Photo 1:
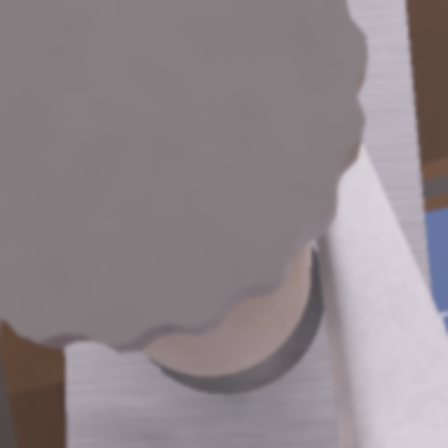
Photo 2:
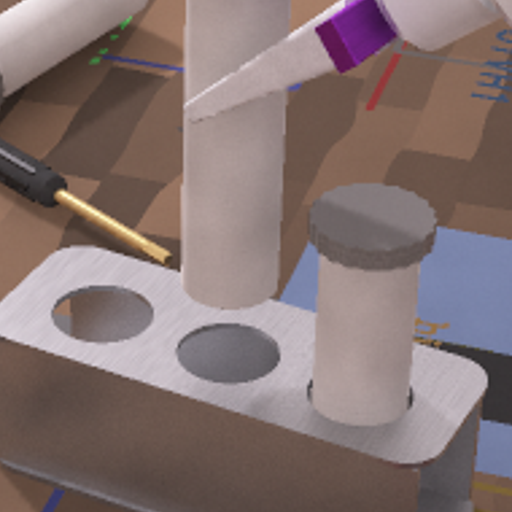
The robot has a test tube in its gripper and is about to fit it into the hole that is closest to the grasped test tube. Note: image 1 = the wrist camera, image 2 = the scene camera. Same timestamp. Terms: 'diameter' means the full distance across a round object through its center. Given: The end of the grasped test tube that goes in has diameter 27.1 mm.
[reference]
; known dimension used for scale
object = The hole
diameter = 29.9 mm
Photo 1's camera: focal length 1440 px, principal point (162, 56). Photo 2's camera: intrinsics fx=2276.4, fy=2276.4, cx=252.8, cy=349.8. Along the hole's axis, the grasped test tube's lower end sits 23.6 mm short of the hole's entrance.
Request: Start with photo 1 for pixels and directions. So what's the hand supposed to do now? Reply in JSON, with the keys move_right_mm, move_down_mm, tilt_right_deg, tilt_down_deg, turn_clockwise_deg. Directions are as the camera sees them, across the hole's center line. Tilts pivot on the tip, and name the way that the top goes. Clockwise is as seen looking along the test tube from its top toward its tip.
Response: {"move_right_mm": 0.8, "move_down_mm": 0.0, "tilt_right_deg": 0, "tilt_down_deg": 0, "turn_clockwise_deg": 0}
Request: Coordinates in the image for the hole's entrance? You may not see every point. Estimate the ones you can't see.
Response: (224, 291)
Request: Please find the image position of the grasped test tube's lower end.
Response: (208, 272)
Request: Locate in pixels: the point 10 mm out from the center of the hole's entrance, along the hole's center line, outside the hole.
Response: (220, 284)
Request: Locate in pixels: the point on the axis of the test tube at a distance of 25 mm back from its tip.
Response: (194, 247)
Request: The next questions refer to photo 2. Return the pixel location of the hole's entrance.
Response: (228, 352)
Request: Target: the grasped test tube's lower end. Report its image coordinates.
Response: (229, 285)
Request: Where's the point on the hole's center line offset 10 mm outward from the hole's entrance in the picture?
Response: (229, 323)
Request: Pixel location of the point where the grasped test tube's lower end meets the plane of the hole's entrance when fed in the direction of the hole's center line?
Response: (227, 354)
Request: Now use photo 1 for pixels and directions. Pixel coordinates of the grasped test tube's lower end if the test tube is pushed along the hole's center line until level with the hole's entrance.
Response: (219, 291)
